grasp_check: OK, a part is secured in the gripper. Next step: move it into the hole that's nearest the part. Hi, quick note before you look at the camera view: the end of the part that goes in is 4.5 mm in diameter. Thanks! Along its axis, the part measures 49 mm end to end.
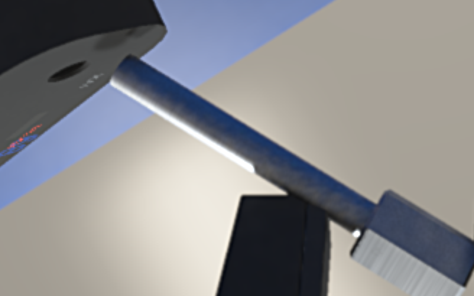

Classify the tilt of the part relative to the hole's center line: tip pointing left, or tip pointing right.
left
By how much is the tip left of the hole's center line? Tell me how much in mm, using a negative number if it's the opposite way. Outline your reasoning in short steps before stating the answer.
Tip at x=121, y=69, hole at x=69, y=71
Gap along the axis ≈ 2.7 mm
Pushed straight in, it lands at x=112, y=50
Its miss has a component of 48.2 px right
Scale that way ≈ 8.41 px/mm
Offset = 48.2 / 8.41 = 5.7 mm
So: -5.7
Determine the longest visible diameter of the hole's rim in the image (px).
40
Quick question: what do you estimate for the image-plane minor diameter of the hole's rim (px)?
9
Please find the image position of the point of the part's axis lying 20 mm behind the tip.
x=256, y=152
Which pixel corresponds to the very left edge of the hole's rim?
x=51, y=80
